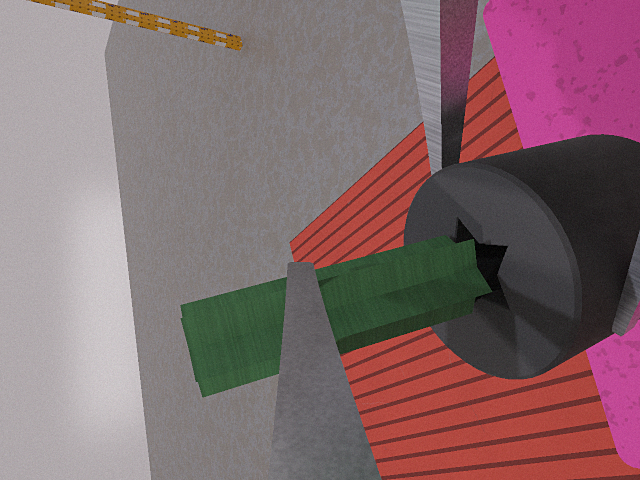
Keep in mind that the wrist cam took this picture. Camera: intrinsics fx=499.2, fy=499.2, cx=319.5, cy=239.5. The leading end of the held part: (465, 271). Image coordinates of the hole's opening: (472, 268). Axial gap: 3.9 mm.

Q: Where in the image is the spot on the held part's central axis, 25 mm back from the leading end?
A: (401, 289)
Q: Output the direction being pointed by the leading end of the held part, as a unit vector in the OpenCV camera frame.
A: [0.94, -0.23, 0.25]
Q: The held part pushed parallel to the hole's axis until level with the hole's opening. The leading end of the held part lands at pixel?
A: (472, 268)
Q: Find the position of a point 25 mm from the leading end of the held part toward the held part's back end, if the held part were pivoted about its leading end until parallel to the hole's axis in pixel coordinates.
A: (411, 291)
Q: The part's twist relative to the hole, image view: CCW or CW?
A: CCW
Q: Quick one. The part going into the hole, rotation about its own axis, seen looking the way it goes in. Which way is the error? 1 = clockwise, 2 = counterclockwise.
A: 2
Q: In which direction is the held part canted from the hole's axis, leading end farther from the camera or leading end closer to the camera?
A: Closer
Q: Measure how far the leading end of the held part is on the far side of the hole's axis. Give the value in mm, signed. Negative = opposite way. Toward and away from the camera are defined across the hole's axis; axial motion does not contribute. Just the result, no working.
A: -0.2
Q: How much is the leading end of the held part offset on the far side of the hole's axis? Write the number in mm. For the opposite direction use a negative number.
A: -0.2
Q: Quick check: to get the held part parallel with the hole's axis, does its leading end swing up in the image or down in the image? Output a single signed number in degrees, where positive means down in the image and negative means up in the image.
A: -4
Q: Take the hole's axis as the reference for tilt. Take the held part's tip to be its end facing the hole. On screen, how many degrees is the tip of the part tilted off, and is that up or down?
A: 4°, down
